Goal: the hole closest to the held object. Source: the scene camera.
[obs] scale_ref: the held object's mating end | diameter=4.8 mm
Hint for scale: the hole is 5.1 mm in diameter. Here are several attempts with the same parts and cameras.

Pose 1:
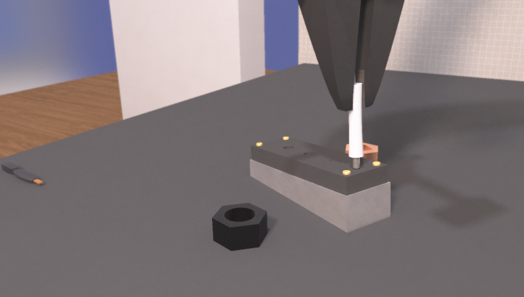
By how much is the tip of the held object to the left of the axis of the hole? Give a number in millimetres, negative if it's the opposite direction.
0
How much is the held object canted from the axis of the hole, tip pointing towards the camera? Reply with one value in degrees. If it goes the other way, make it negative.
0
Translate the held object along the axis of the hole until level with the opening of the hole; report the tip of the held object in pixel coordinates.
[356, 168]
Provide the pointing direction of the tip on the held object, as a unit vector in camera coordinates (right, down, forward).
[0.07, 0.96, 0.25]

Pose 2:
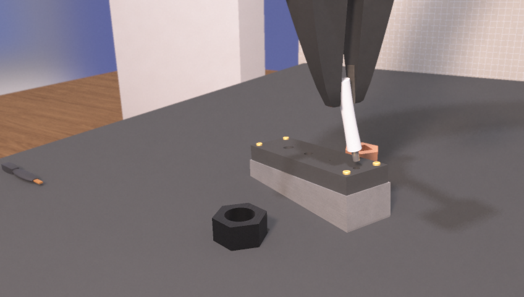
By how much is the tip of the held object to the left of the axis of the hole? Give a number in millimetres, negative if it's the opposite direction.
0
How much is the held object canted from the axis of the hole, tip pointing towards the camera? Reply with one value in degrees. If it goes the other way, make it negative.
-8
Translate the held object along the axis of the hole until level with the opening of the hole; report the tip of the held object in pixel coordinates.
[356, 167]
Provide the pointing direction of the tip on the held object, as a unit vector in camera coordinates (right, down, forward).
[0.23, 0.90, 0.36]

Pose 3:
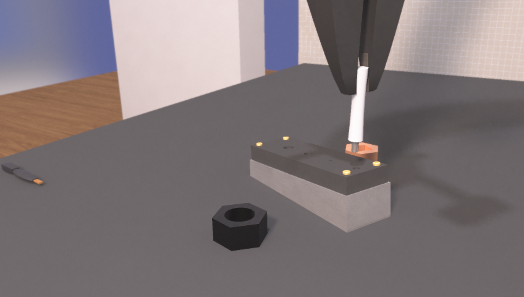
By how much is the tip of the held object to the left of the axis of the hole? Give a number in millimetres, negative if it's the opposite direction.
1
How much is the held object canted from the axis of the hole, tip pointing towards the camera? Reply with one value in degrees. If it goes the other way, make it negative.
-5
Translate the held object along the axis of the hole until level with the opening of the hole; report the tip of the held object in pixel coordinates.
[355, 167]
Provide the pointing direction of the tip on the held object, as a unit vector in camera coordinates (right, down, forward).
[0.00, 0.93, 0.36]

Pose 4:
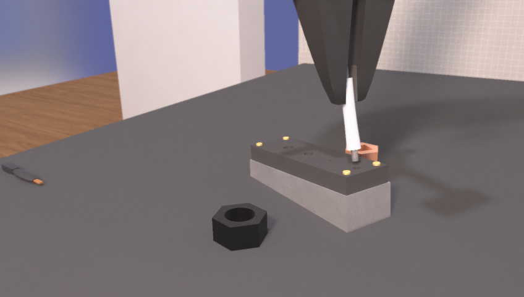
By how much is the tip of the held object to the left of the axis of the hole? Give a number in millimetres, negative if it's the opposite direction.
1
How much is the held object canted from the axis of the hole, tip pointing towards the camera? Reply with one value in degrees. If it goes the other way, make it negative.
6
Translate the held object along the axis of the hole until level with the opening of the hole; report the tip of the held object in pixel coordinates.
[355, 164]
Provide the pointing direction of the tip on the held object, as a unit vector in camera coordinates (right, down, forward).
[0.15, 0.98, 0.14]

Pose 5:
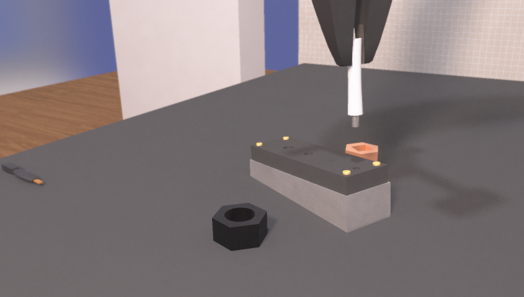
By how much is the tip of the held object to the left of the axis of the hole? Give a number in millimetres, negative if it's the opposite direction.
0
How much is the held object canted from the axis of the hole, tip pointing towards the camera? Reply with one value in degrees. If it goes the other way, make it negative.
0
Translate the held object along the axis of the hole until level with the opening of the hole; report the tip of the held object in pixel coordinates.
[356, 168]
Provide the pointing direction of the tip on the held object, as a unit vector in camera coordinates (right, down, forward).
[0.07, 0.96, 0.26]

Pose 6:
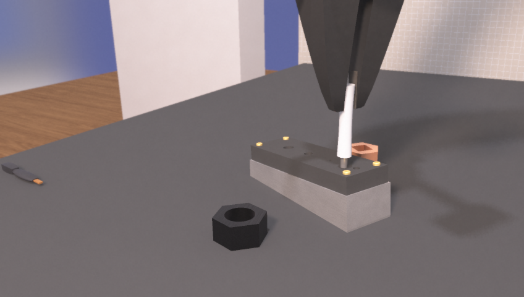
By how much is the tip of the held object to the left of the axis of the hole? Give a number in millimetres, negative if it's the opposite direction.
9
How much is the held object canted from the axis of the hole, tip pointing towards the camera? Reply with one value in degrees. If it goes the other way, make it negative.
-3
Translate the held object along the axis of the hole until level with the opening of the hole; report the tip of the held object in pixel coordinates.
[343, 168]
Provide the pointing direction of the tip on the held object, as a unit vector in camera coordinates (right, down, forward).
[0.01, 0.95, 0.32]

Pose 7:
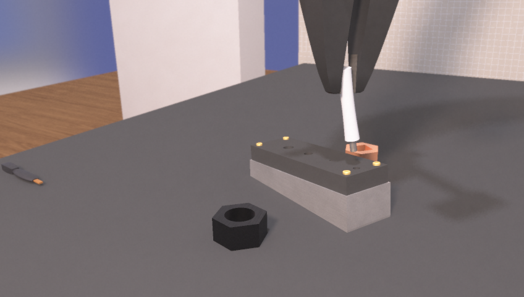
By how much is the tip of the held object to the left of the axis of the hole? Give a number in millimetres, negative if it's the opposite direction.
2
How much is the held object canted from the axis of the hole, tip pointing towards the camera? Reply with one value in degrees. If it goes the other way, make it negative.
-5
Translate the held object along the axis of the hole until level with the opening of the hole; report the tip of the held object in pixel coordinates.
[354, 166]
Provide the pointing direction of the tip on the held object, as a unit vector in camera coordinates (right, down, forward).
[0.17, 0.93, 0.31]
